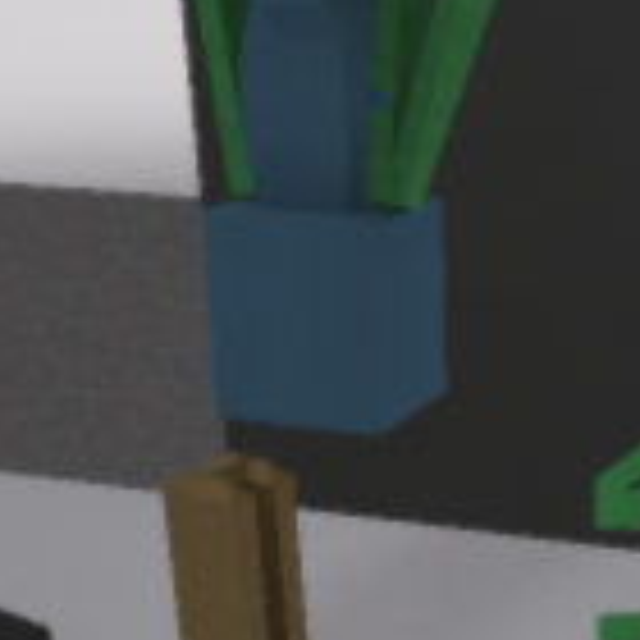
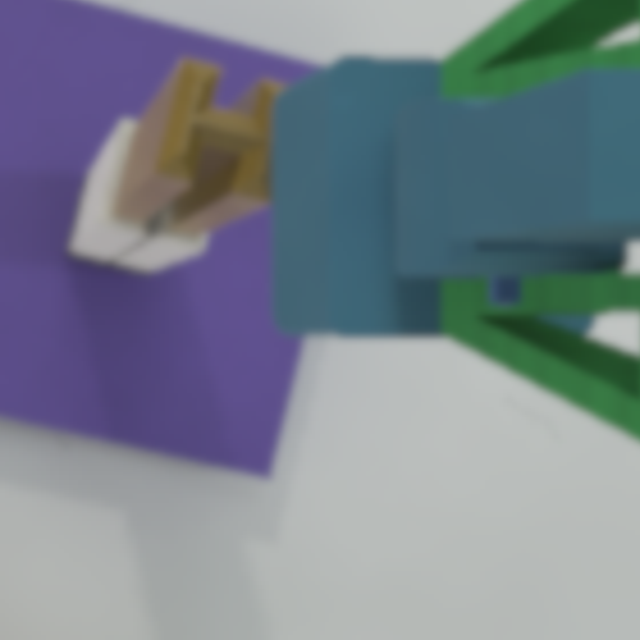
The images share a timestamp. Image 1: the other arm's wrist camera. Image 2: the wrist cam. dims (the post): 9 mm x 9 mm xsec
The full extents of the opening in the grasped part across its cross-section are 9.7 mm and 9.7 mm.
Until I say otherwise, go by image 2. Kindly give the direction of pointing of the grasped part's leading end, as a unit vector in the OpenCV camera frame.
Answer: [-0.29, 0.00, 0.96]

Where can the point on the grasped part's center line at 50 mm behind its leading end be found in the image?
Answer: [626, 165]

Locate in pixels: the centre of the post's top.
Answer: [230, 128]

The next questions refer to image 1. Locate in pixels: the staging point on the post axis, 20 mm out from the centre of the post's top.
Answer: [205, 260]

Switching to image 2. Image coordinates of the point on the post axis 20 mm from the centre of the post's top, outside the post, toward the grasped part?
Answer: [263, 99]

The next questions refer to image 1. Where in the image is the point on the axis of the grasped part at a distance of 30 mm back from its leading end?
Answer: [319, 93]

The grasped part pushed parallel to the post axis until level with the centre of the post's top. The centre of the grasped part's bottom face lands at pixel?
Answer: [335, 433]

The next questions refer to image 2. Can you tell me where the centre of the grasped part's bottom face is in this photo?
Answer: [392, 213]

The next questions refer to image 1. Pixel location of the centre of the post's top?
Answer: [226, 465]

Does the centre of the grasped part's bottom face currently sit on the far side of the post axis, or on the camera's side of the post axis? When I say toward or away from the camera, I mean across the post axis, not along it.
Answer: Far side

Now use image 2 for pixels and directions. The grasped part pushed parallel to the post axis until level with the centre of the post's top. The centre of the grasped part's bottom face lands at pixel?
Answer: [385, 215]

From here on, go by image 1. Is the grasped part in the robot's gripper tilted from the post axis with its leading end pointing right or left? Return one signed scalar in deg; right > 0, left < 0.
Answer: -2

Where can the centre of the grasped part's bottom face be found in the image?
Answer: [333, 404]

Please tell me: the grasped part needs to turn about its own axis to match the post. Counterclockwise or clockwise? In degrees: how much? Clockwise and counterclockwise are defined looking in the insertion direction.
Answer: Clockwise, 14 degrees

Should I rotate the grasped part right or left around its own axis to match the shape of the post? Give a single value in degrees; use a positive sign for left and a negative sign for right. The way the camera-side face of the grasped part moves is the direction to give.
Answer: +14

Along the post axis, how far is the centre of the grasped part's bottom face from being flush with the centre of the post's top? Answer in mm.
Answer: 3.1 mm

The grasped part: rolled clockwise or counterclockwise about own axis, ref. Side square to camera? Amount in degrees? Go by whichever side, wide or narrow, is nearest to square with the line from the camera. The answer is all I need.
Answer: Clockwise, 25 degrees

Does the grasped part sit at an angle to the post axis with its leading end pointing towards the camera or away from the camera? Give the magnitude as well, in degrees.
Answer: Towards, 3 degrees

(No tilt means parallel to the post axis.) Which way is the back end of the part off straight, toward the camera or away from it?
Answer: Away from the camera, by 3°.

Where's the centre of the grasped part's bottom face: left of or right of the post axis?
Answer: Right

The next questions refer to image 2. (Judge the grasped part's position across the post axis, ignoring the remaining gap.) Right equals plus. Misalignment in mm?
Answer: 11.6 mm

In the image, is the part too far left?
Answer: No

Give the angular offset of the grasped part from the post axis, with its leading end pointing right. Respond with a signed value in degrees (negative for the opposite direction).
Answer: -3

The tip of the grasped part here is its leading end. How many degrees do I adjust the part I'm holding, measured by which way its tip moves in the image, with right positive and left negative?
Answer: 3°
